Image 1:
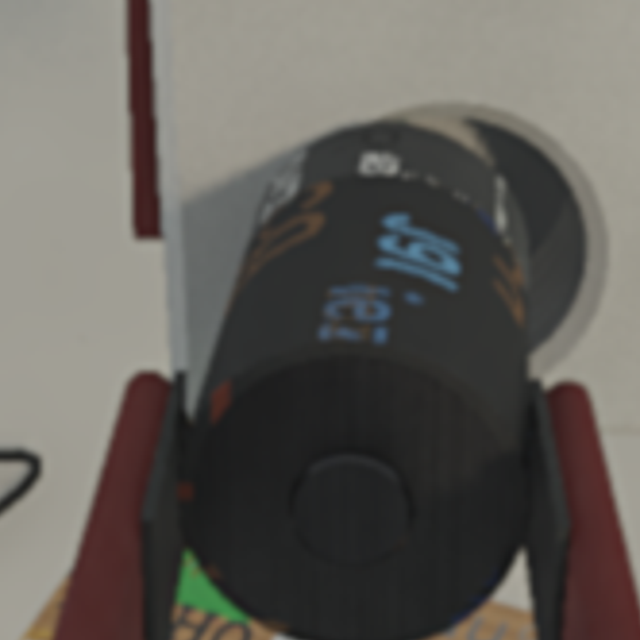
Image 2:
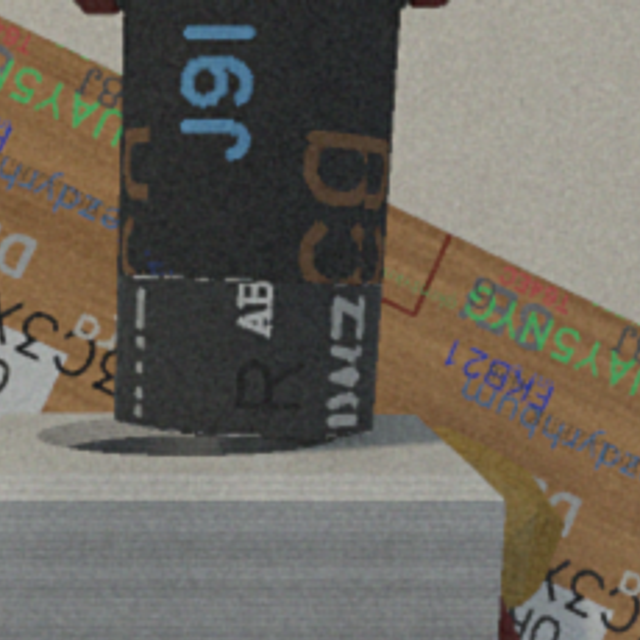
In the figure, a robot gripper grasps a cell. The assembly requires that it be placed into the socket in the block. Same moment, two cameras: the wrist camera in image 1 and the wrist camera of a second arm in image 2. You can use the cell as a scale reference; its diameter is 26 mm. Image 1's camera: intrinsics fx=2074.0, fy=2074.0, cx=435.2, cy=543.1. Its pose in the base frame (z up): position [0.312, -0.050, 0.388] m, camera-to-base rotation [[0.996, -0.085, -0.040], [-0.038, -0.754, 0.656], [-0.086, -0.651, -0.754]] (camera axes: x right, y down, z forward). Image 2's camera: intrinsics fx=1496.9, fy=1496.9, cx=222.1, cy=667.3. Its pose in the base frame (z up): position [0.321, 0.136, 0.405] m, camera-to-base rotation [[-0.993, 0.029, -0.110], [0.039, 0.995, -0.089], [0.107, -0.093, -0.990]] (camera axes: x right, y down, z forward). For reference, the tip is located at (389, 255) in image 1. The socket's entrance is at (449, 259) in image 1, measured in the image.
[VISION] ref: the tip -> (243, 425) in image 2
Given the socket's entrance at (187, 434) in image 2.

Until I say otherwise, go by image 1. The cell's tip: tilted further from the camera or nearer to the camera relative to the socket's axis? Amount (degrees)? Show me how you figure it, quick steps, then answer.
Tip at (389, 255)
50 mm back along its center line: (352, 505)
If it were straight, that would be at (378, 486)
The difference has a component of 19.2 px further from the camera
At about 12.38 px/mm, that's 19.2 / 12.38 = 1.6 mm
Its rear end leans asin(1.6 / 50) = 2° that way, so its tip points nearer to the camera
=> Nearer, 2 degrees

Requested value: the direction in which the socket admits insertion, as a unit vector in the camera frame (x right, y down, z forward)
[0.00, -0.46, 0.89]

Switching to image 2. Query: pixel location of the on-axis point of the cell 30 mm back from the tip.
(257, 108)

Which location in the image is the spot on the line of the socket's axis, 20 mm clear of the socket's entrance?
(186, 227)

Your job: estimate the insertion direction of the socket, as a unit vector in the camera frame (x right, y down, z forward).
[0.00, 0.96, 0.28]

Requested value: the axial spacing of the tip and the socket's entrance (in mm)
1.0 mm

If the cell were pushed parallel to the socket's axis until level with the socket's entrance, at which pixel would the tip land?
(243, 435)

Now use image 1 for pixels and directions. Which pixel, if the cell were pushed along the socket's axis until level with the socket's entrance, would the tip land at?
(390, 251)
